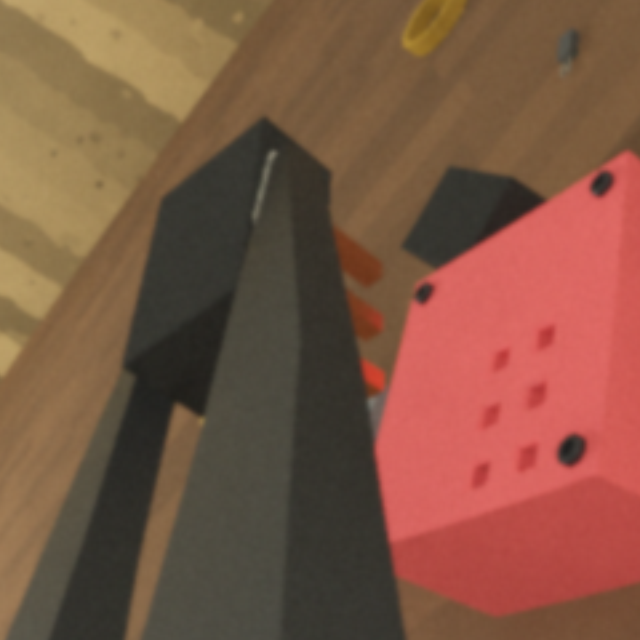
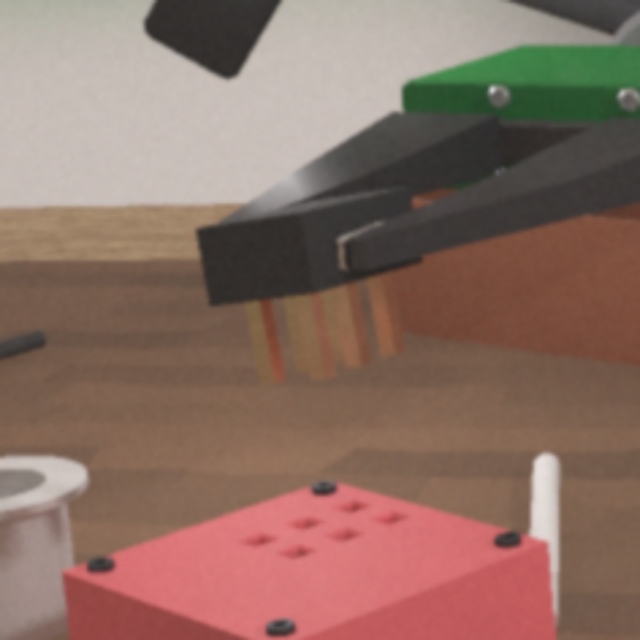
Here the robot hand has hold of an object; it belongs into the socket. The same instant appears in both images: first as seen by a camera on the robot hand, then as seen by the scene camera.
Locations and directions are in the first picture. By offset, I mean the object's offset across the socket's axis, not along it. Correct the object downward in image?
No
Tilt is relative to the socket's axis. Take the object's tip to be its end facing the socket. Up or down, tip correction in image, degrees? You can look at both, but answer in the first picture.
Up 5°
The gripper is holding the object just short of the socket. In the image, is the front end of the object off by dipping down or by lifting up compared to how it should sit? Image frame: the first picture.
down
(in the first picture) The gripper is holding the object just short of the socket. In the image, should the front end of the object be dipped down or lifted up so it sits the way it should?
up
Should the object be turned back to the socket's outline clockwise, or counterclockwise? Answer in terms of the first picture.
clockwise
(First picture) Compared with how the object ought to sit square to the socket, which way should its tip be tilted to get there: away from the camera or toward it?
Toward it
